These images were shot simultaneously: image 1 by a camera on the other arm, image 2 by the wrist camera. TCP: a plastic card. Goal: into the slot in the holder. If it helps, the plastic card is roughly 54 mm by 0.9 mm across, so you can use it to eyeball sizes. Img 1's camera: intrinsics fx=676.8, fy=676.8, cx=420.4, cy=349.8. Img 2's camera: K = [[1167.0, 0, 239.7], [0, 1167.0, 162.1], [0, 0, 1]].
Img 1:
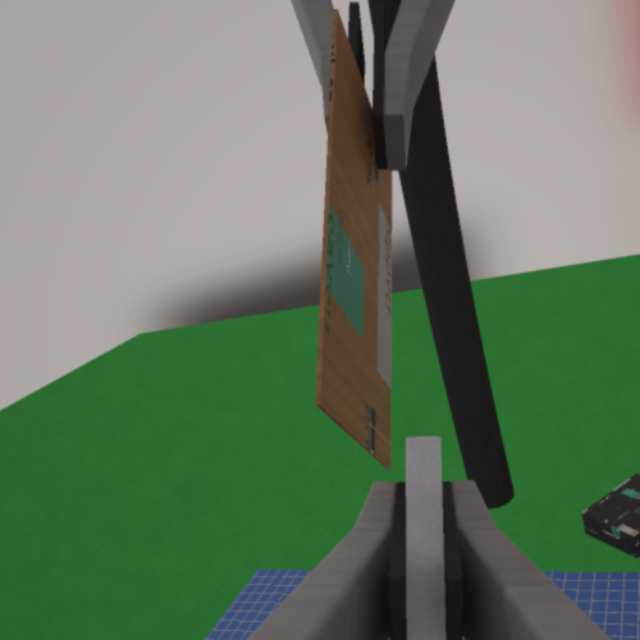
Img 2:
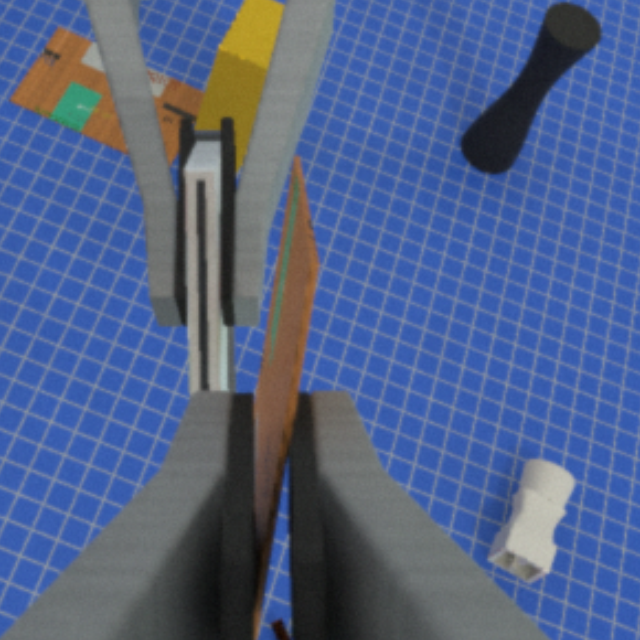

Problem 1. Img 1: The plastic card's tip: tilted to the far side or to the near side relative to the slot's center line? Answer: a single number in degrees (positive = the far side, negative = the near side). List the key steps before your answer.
Tip at [360, 444]
50 mm back along its center line: [364, 226]
If it were straight, that would be at [364, 229]
The difference has a component of 3.0 px to the near side
At about 2.46 px/mm, that's 3.0 / 2.46 = 1.2 mm
Its rear end leans asin(1.2 / 50) = 1° that way, so its tip points to the far side
=> +1
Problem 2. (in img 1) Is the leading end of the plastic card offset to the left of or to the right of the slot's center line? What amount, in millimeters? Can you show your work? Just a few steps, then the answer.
Tip at [360, 444], slot at [423, 475]
Gap along the axis ≈ 5.1 mm
Pushed straight in, it lands at [359, 469]
Its miss has a component of 64.4 px left
Scale that way ≈ 5.02 px/mm
Offset = 64.4 / 5.02 = 12.8 mm
=> Left, 12.8 mm
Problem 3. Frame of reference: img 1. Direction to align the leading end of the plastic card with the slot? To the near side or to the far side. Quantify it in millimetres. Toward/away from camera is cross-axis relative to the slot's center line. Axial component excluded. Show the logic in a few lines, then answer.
Img 1: tip at [360, 444], slot at [423, 475]
Img 2: tip at [272, 305], slot at [203, 328]
Let g be the gap along the axis, d the offset away from img 1's camera, and s the offset to the right in img 1
s ≈ -12.8 mm
In img 1 it looks 6.2 mm out along the axis: 0.98 g - 0.21 d - 0.01 s = 6.2
In img 2 it looks -6.1 mm out along the axis: 0.3 g + 0.93 d + 0.23 s = -6.1
Solving: g = 5.1 mm, d = -5.0 mm
=> Far side, 5.0 mm
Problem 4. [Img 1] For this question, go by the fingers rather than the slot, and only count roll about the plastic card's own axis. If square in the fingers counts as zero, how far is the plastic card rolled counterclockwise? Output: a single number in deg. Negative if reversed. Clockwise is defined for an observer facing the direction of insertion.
-9
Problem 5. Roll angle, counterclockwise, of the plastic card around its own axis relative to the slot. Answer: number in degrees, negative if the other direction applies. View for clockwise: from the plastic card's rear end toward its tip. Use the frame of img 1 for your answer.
-9
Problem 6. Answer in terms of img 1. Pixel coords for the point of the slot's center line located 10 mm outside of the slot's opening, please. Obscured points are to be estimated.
[423, 427]
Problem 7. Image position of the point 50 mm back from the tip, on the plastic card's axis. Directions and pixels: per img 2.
[272, 400]
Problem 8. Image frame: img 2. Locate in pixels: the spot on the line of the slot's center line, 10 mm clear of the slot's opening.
[200, 345]
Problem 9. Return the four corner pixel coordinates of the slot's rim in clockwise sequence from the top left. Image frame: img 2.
[195, 183], [205, 183], [210, 468], [201, 468]
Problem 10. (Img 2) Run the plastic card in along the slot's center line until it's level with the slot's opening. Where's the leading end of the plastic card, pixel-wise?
[272, 297]
